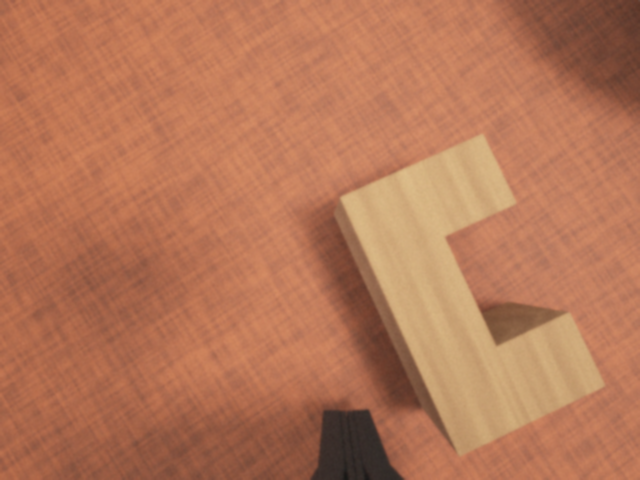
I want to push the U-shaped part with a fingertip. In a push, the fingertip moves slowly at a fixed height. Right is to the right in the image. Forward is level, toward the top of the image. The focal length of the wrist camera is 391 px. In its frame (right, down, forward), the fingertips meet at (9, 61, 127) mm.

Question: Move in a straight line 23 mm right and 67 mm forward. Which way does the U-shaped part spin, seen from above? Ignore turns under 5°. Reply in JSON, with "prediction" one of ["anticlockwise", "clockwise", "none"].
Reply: {"prediction": "clockwise"}

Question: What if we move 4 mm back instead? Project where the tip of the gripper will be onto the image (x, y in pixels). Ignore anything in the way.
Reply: (346, 442)

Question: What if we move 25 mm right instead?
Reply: (423, 428)

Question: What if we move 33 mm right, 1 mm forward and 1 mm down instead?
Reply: (446, 423)
